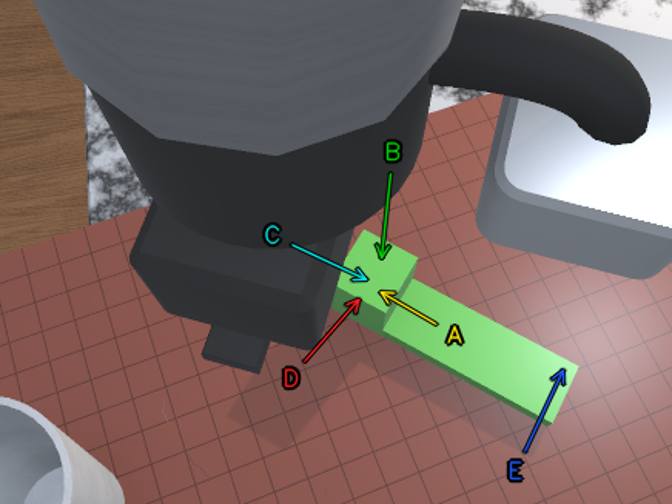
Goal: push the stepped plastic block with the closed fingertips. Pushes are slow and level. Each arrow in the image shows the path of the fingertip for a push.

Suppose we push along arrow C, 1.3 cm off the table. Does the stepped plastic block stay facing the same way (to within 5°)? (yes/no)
yes
